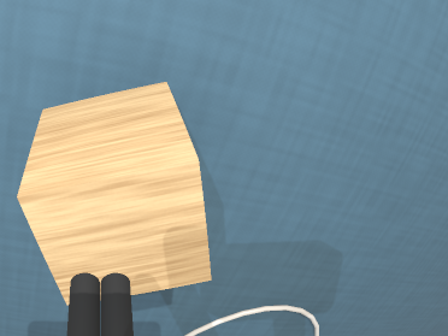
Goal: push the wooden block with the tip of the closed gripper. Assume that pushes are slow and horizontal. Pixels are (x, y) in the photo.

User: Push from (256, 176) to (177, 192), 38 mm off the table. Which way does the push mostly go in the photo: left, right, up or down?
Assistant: left

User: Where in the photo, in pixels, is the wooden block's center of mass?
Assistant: (120, 187)

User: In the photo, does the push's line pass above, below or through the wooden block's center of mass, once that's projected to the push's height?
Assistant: Through it

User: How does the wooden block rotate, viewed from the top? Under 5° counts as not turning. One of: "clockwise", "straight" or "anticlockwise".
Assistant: straight
